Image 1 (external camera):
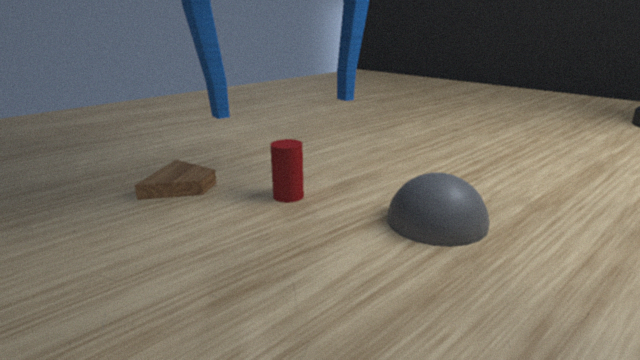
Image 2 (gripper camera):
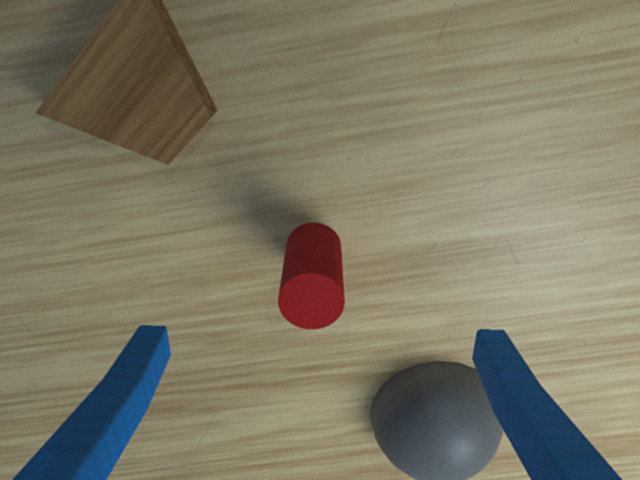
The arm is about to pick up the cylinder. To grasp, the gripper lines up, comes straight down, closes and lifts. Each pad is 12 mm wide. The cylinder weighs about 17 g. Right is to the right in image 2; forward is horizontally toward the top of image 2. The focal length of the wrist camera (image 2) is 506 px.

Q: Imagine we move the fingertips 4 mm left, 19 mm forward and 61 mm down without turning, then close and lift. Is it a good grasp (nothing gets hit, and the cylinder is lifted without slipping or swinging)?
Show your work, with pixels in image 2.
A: Open fingertips: (194, 207) and (429, 209)
Their height above the table: 8 mm
Way in: clear.
Between the pads: nothing. They close 3 mm to the side of it.
Answer: No.

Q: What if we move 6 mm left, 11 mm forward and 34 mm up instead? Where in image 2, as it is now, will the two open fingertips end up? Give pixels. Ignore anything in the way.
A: (97, 392) and (491, 397)

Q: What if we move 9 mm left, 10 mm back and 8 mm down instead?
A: (152, 350) and (435, 354)

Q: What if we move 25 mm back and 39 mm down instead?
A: (204, 331) and (439, 334)

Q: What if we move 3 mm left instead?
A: (159, 341) and (464, 345)

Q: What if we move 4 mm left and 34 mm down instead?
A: (183, 284) and (438, 287)

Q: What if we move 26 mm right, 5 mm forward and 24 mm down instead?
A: (260, 287) and (531, 290)
